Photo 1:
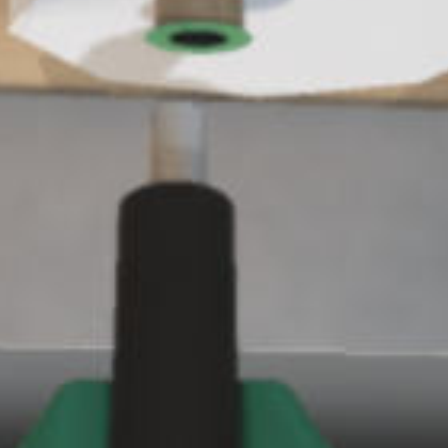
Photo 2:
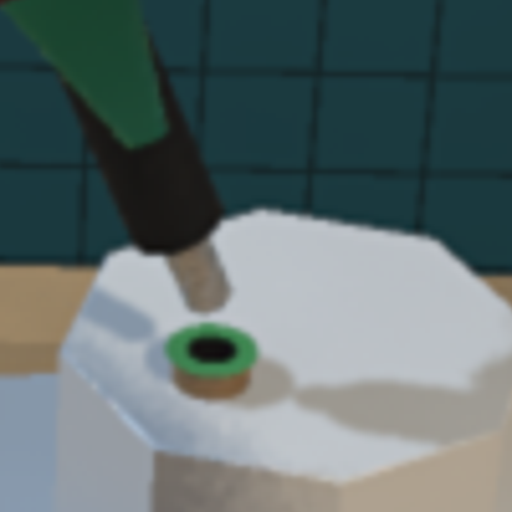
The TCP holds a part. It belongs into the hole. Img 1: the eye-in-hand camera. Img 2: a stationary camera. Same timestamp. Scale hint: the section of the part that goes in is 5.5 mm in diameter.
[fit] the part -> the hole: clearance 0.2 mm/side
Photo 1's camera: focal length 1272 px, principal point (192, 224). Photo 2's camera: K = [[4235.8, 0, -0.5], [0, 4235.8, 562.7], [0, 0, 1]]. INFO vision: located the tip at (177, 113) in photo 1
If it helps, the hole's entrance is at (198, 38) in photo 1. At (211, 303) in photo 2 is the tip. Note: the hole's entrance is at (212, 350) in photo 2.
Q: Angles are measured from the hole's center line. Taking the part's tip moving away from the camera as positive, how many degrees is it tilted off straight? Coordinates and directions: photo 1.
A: 22°

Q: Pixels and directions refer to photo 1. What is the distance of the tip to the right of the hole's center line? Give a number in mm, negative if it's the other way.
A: -2.0

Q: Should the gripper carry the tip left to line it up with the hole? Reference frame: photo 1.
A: no

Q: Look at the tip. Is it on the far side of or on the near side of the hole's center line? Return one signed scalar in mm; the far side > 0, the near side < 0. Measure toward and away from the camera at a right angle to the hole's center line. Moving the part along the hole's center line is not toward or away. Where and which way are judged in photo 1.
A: -0.7

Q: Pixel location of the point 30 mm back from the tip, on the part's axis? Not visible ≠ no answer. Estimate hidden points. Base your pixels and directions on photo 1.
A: (174, 406)

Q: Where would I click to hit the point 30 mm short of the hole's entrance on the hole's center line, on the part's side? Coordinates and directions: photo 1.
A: (194, 348)

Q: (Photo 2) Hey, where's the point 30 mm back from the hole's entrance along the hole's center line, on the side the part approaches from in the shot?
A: (226, 119)

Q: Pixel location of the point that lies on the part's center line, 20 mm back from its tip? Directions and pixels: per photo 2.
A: (149, 160)

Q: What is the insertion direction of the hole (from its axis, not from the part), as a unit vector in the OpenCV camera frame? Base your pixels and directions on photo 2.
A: [-0.02, 0.80, 0.61]

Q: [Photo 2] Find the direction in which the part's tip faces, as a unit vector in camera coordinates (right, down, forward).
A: [0.36, 0.73, 0.58]

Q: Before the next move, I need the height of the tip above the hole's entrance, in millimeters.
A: 7.6 mm

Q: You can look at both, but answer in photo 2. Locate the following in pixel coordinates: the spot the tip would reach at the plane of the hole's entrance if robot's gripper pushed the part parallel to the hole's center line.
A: (208, 360)

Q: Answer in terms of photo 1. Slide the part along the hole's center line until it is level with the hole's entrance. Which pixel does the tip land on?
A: (178, 36)
